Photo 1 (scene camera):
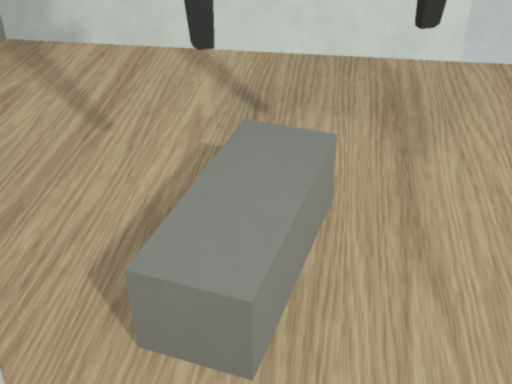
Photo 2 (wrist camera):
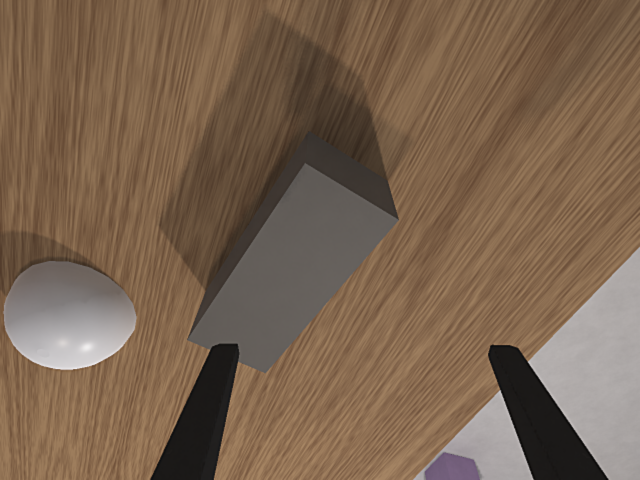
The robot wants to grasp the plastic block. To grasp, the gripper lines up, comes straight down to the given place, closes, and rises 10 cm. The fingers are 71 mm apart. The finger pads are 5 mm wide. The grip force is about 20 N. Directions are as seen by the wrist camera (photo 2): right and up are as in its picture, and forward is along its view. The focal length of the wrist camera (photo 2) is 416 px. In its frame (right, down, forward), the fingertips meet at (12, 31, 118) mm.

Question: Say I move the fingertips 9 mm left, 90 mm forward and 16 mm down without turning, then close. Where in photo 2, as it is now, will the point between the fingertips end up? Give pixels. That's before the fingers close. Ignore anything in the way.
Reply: (326, 335)

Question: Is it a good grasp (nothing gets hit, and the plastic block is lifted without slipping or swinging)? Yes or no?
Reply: No
